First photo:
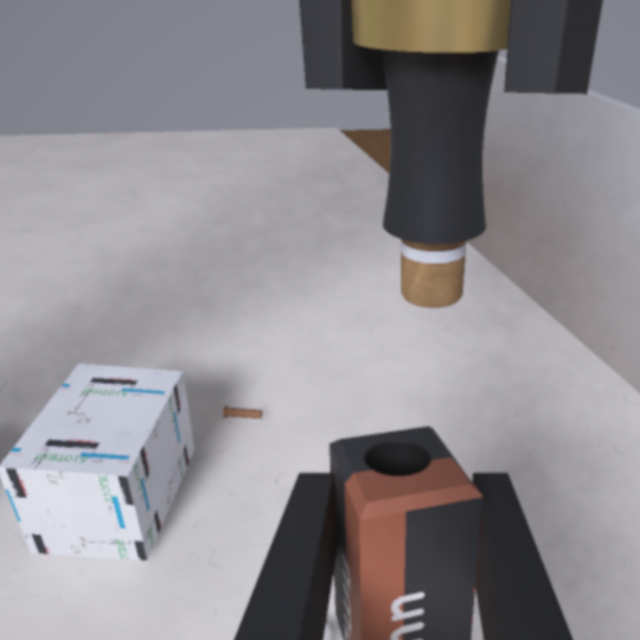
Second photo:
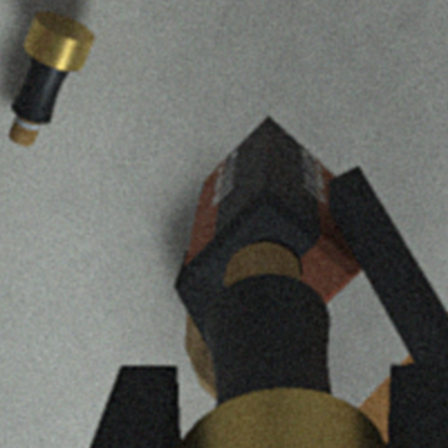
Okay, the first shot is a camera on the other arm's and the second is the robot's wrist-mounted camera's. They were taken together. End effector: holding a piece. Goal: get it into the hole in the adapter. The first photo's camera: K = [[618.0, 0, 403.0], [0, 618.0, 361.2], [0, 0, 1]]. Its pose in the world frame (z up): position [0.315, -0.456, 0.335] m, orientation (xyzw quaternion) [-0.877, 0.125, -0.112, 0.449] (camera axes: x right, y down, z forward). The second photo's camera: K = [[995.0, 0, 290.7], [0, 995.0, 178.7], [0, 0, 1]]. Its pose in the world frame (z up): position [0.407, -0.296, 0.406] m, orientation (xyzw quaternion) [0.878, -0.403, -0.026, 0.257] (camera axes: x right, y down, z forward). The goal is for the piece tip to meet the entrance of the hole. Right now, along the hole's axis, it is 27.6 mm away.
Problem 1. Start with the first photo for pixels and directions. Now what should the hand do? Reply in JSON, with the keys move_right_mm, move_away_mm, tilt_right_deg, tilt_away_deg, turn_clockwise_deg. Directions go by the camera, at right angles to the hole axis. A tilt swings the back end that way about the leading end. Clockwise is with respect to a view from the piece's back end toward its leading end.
{"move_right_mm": -5.4, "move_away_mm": -11.6, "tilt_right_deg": 0, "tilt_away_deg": 9, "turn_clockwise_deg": 0}
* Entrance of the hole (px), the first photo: [397, 457]
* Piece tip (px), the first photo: [431, 294]
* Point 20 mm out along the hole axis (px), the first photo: [399, 356]
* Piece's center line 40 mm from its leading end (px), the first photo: [439, 49]
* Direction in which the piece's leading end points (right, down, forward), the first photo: [0.00, 0.84, 0.54]
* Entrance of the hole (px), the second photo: [268, 269]
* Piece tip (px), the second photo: [262, 272]
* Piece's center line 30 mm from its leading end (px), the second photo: [274, 407]
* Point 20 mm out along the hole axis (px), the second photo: [266, 322]
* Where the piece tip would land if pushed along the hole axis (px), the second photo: [265, 204]
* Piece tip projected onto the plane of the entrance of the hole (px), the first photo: [427, 426]
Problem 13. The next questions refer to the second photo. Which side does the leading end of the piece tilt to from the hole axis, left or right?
Left
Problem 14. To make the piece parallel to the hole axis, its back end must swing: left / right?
Left
